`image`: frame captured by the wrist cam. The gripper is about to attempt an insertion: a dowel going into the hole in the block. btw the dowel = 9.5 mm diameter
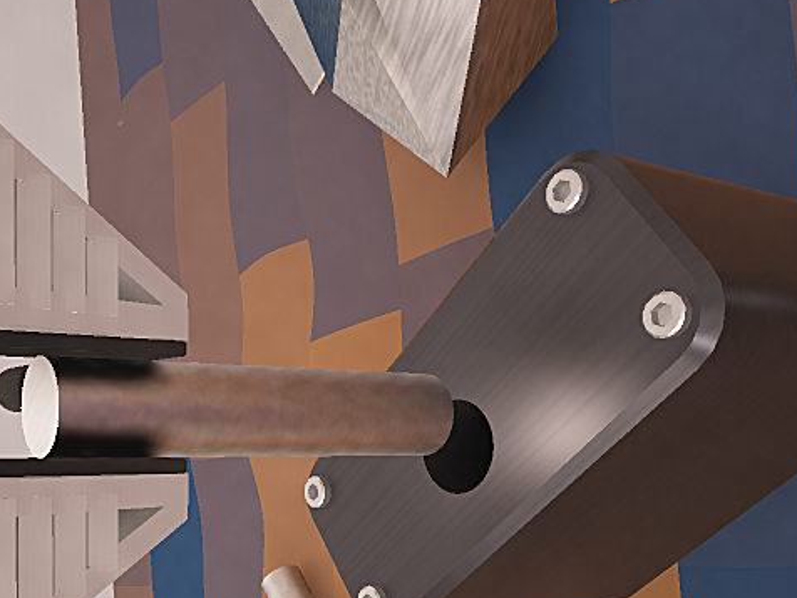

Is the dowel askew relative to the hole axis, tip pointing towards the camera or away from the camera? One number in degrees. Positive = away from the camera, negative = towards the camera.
-1.8

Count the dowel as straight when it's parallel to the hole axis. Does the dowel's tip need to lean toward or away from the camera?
It needs to lean away from the camera.

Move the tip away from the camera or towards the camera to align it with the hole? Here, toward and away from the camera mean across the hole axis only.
Away

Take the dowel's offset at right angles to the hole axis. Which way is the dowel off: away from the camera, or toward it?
toward

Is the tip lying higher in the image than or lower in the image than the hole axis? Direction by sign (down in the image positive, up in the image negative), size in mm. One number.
-4

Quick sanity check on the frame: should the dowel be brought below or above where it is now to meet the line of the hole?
Below

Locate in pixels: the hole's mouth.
(456, 446)

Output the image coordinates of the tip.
(424, 414)

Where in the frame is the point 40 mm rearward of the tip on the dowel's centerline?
(113, 408)

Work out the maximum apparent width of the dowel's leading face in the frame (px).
81 px

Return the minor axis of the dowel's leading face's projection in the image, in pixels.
57 px

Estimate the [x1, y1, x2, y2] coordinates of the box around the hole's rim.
[422, 399, 493, 493]

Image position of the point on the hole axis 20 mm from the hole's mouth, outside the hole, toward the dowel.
(331, 447)

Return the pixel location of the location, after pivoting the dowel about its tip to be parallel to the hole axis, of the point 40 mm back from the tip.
(119, 409)

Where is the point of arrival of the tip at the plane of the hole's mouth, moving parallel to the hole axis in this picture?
(475, 415)
